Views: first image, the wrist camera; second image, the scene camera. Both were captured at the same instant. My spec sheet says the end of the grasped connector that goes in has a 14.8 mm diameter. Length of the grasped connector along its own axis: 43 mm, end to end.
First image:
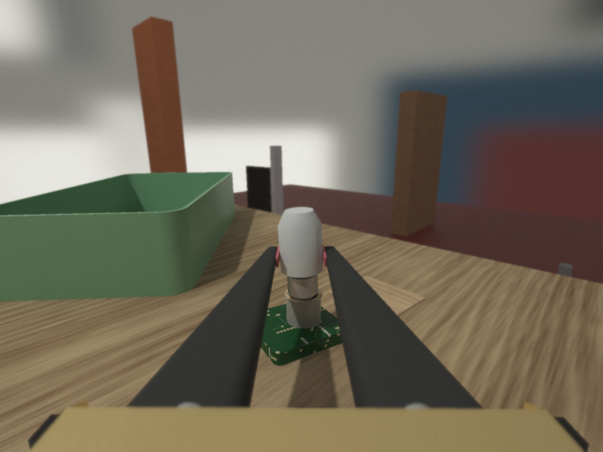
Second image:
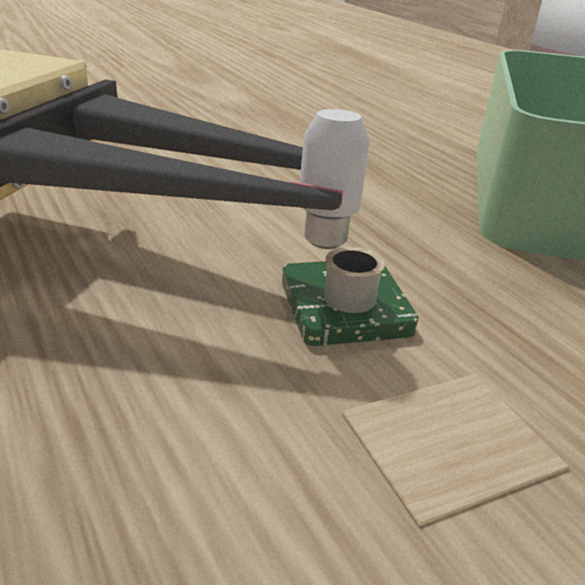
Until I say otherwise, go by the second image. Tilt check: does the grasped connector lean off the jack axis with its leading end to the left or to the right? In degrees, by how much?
0 degrees
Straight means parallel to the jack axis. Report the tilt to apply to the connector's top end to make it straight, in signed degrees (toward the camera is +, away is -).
+2°
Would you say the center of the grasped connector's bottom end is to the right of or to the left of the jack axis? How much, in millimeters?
Left, 10.7 mm
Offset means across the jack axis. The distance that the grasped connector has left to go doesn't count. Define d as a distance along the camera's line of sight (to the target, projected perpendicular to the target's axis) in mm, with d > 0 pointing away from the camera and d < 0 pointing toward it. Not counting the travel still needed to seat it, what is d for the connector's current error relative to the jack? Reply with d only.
2.3
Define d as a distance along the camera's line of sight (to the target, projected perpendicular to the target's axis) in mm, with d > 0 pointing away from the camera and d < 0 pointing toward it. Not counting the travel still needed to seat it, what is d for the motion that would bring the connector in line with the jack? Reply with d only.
-2.3
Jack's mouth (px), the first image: [303, 293]
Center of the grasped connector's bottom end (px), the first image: [303, 295]
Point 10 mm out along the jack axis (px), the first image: [303, 276]
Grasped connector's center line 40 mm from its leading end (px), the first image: [299, 216]
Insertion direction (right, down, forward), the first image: [0.01, 0.96, 0.27]
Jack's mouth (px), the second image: [354, 261]
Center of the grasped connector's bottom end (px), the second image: [325, 242]
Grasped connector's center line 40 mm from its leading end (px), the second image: [338, 125]
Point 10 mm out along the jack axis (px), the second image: [358, 235]
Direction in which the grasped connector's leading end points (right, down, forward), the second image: [-0.07, 0.85, 0.52]
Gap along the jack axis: 4.8 mm
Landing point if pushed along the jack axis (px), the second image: [324, 254]
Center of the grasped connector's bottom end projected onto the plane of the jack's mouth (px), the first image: [303, 303]
